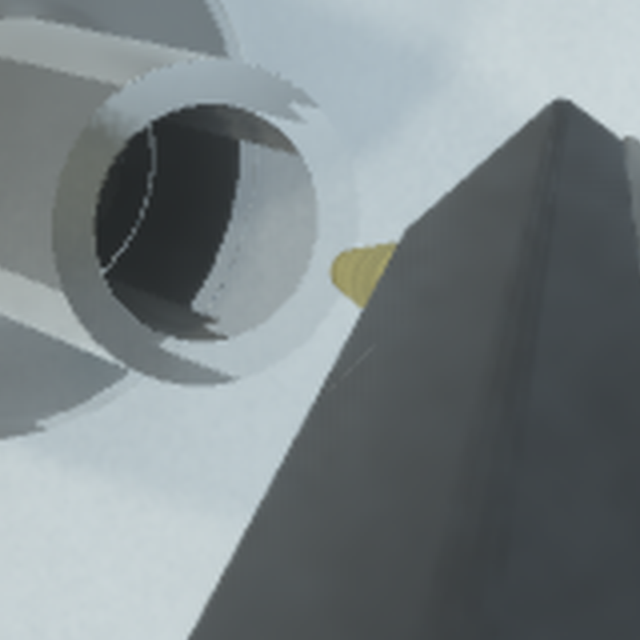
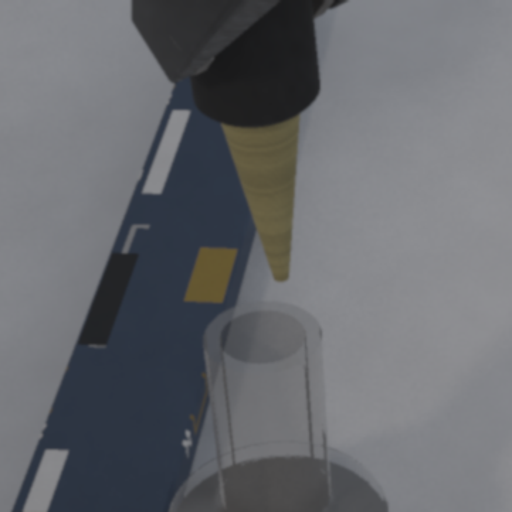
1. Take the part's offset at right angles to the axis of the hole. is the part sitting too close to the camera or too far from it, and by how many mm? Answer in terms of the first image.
too far from the camera, 5 mm
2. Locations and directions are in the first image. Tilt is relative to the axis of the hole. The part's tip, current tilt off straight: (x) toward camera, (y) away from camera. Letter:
y
